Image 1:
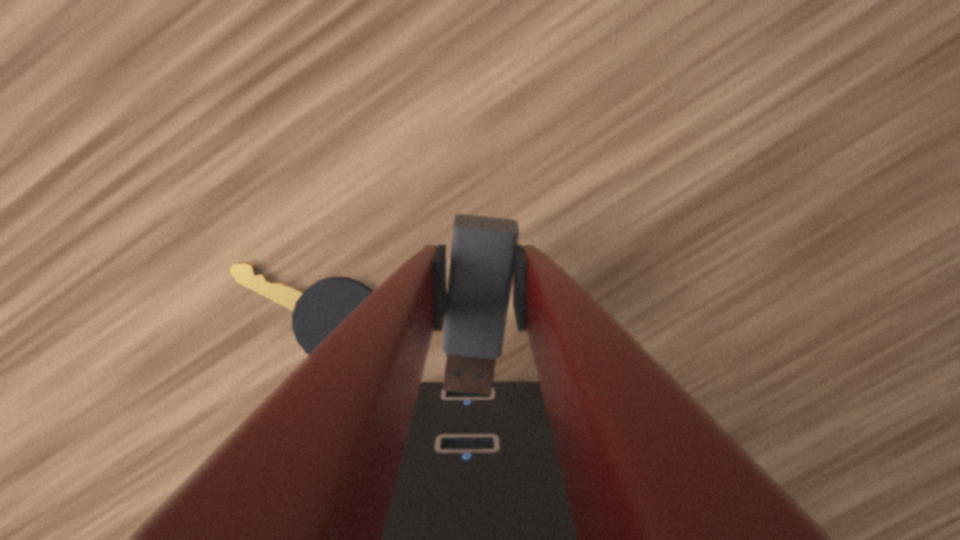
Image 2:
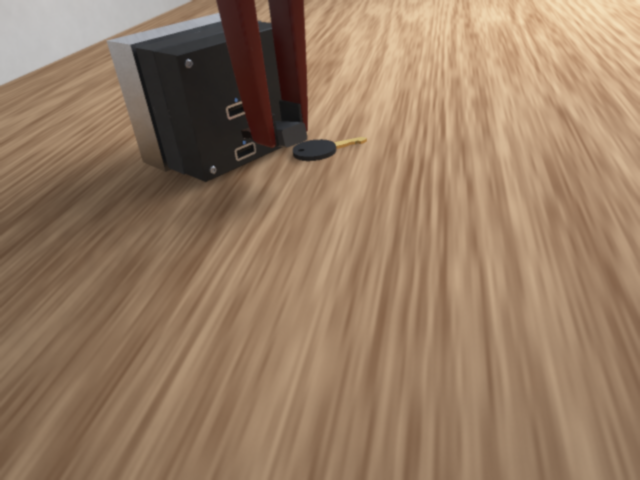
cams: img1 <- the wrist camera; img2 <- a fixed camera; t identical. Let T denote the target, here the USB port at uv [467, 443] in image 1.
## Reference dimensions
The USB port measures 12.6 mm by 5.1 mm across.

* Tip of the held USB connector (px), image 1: [467, 387]
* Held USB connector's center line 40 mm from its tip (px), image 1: [484, 238]
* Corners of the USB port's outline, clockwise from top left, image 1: [440, 437], [493, 436], [494, 449], [439, 449]
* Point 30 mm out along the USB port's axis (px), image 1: [466, 322]
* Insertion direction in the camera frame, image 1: [0.00, 0.97, 0.24]
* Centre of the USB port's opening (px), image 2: [237, 109]
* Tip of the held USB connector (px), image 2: [250, 131]
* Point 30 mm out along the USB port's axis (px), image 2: [272, 118]
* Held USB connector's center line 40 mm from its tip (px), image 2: [291, 134]
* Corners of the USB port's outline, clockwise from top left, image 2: [227, 108], [245, 101], [247, 110], [229, 117]
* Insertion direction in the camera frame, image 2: [-0.71, -0.31, 0.64]
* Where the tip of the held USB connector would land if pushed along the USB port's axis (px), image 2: [241, 128]
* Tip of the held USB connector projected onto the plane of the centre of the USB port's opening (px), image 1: [467, 419]
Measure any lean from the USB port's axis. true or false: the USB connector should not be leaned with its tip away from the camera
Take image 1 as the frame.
true
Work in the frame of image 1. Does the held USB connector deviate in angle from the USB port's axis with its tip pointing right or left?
Left
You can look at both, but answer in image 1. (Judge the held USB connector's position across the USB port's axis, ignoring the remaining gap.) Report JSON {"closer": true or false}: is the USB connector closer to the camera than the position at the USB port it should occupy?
{"closer": false}
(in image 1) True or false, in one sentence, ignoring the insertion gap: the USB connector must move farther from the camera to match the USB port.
False, it must not move farther from the camera.
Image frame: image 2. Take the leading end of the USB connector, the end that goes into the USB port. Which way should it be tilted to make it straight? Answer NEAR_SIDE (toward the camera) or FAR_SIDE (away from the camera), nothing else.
NEAR_SIDE
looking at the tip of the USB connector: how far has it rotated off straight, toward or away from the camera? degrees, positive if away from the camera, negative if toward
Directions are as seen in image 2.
+10°
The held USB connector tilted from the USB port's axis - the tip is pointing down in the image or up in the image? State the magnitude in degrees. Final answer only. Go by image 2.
Down, 6 deg
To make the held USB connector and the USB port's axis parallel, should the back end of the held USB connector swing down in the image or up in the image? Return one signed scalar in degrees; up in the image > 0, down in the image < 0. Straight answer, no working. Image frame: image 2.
-6
